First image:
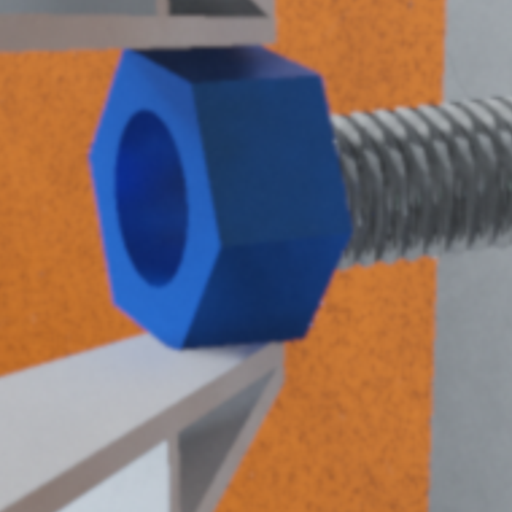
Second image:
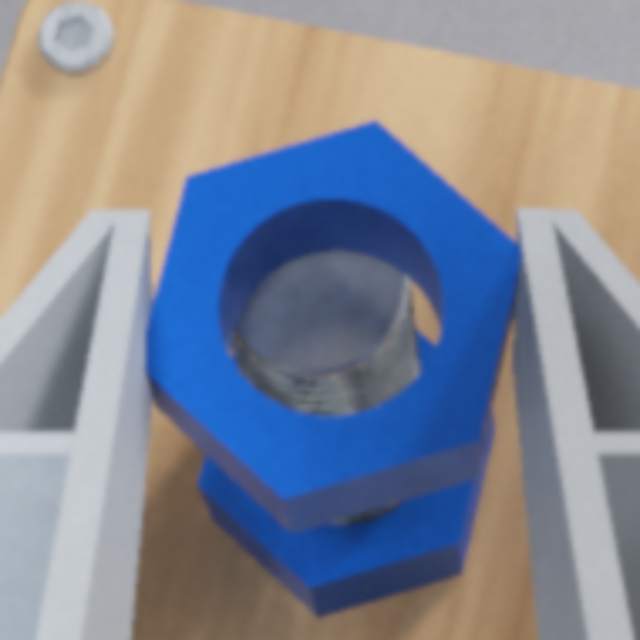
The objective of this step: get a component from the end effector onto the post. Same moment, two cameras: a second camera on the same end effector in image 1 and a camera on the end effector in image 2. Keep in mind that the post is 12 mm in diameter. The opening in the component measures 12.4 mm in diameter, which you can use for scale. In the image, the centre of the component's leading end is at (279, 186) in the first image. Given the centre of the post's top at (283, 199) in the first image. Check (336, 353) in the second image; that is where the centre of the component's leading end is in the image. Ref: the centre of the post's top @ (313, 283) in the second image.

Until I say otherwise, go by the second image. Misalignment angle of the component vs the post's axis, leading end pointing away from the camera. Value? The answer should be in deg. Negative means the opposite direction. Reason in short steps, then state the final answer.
If it were straight, the component would be seen about 18° from end-on
It's seen about 15° from end-on
Its back end leans 18 - 15 = 3° nearer to the camera, so its leading end points further from the camera
So: 3
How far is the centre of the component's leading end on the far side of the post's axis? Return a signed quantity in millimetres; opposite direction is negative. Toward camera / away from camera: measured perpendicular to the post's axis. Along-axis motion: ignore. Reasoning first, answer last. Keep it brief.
The second image: leading end at (336, 353), post at (313, 283)
The first image: leading end at (279, 186), post at (283, 199)
Let g be the gap along the axis, d the offset away from the second image's camera, and s the offset to the right in the second image
s ≈ 0.5 mm
In the second image it looks -4.2 mm out along the axis: 0.34 g + 0.94 d = -4.2
In the first image it looks 0.2 mm out along the axis: 0.92 g + 0.4 d + 0.03 s = 0.2
Solving: g = 2.5 mm, d = -5.4 mm
So: -5.4
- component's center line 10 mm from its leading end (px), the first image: (152, 198)
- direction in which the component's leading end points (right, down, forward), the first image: [0.90, -0.04, 0.44]
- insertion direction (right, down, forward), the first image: [0.92, -0.07, 0.38]
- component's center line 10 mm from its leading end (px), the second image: (330, 307)
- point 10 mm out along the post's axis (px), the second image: (301, 224)
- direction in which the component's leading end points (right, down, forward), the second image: [0.05, 0.26, 0.96]
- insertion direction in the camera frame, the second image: [0.08, 0.32, 0.94]
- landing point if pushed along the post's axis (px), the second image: (339, 366)
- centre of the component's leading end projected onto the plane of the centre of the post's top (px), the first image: (311, 182)
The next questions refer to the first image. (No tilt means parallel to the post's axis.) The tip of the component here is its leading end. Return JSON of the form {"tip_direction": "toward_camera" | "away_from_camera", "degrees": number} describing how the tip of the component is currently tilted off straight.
{"tip_direction": "away_from_camera", "degrees": 4}
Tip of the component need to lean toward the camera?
Yes
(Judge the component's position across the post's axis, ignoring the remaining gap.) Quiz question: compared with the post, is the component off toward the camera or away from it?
Toward it
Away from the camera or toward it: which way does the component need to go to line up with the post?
away
